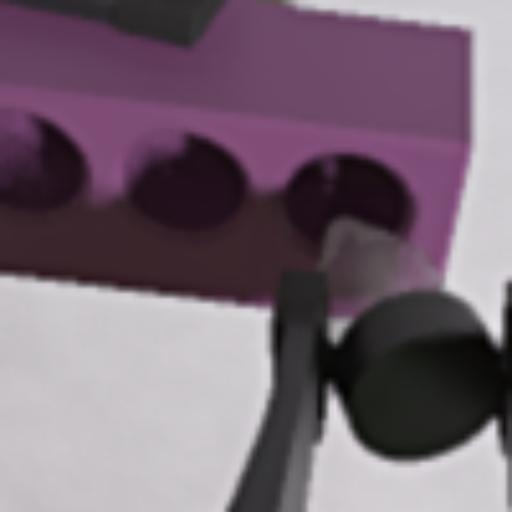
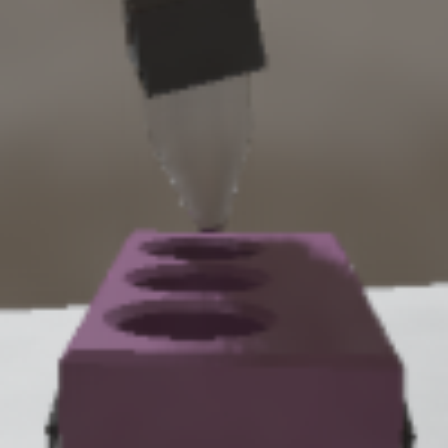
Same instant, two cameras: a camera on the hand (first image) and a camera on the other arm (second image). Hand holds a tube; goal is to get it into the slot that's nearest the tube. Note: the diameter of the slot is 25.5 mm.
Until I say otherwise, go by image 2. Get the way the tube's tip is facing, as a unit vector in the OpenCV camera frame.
[0.11, 0.99, -0.04]
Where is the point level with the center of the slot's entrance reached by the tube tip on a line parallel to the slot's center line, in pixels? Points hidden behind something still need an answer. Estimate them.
[211, 247]
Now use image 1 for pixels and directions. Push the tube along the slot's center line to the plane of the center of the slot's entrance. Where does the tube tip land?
[344, 218]
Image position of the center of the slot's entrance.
[343, 210]
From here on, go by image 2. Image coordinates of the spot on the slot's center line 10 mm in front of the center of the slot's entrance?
[203, 202]
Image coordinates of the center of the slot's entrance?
[202, 247]
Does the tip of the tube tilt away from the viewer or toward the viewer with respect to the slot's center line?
toward
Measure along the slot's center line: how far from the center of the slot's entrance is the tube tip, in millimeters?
4.0 mm
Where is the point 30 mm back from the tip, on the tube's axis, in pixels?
[197, 97]
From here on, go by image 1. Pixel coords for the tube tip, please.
[342, 230]
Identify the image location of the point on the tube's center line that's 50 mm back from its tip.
[424, 388]
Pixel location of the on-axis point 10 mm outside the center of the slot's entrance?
[340, 241]
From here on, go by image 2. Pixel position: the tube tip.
[212, 229]
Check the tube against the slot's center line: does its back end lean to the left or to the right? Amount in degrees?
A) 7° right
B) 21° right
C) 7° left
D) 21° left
C
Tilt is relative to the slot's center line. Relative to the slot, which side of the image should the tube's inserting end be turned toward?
Left
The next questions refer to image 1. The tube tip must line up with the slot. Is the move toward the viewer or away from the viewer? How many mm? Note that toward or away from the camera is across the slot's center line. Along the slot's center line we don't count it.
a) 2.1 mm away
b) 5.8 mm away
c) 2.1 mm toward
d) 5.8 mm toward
c
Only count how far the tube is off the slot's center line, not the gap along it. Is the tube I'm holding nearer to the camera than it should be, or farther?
It's farther than it should be.
